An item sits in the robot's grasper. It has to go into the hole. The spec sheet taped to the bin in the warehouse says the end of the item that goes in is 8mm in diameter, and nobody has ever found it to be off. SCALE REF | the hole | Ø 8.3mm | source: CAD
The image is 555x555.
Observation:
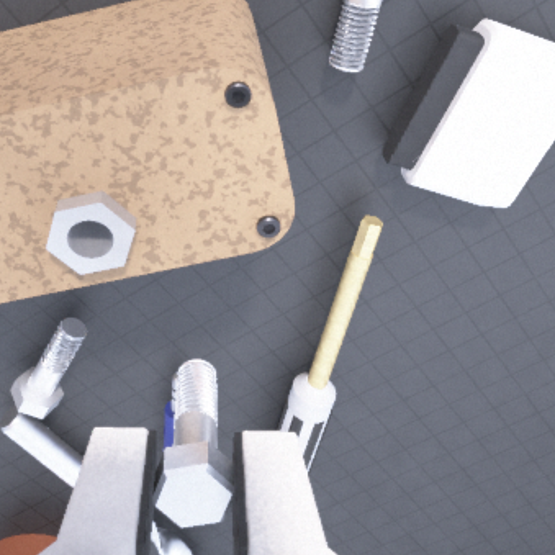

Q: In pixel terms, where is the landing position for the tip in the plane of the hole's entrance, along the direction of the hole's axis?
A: x=196, y=371
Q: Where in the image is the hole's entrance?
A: x=90, y=239
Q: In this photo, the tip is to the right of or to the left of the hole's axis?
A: right
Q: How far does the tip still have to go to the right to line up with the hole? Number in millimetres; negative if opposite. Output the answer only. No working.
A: -21.5
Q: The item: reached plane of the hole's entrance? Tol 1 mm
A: yes
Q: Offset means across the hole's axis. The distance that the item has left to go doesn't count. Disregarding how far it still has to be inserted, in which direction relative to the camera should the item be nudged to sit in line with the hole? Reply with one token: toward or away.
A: toward
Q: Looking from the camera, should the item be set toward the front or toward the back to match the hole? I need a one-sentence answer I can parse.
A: It should be set toward the front.
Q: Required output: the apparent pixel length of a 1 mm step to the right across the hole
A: 5.7
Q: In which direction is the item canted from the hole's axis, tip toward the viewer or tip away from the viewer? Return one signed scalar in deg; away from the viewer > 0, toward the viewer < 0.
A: +8
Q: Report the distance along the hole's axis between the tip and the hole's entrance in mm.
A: 0.7 mm
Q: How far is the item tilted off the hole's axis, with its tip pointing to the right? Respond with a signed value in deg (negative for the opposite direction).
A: +3
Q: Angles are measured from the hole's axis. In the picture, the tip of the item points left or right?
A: right
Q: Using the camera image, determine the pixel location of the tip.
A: x=196, y=374
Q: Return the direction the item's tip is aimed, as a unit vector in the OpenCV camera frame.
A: [0.00, -0.37, 0.93]
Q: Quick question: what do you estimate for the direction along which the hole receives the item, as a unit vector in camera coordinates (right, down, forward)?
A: [-0.03, -0.50, 0.87]
